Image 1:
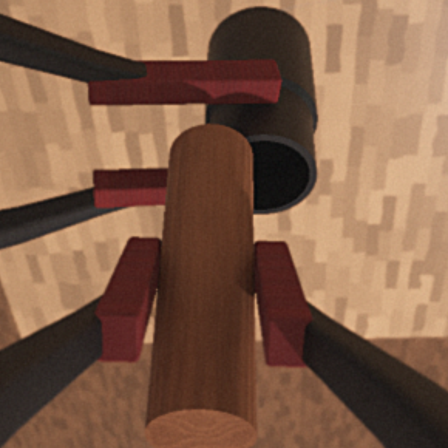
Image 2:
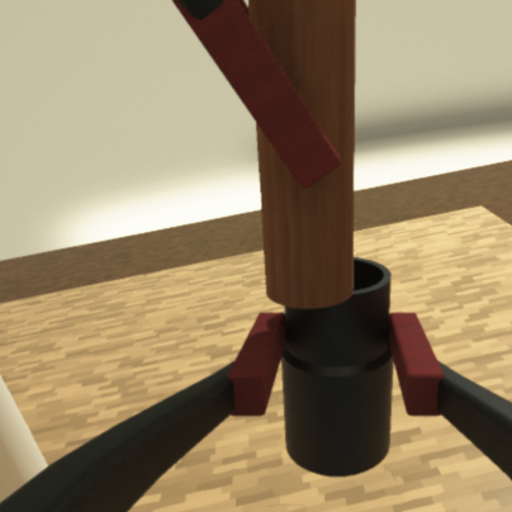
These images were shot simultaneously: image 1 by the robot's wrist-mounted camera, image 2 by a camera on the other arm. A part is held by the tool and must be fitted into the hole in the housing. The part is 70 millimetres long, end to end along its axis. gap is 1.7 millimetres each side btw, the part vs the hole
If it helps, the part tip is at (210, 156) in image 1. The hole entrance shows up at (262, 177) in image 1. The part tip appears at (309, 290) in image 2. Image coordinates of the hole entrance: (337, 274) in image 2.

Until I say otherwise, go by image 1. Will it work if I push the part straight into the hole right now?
Not yet. Move the part 0.012 m to the right and 0.007 m away from the viewer. Then slide it straight in.
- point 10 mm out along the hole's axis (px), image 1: (263, 207)
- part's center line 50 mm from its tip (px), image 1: (204, 337)
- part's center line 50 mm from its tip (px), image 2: (303, 40)
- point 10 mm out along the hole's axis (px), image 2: (337, 234)
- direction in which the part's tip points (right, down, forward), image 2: [0.00, 0.90, 0.44]
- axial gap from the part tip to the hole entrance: 0.001 m
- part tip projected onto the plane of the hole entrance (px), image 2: (310, 295)
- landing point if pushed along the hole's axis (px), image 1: (211, 153)
